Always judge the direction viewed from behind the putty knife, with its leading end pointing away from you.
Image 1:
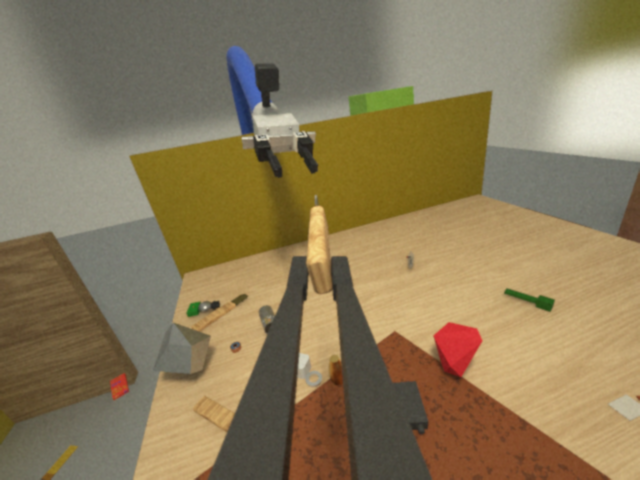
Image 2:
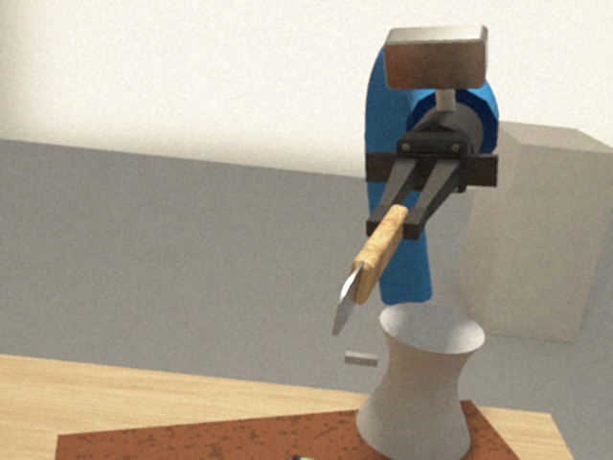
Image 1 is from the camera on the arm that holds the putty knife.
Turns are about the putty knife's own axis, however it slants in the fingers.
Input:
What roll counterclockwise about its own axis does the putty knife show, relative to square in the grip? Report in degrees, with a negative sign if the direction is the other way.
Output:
13.2
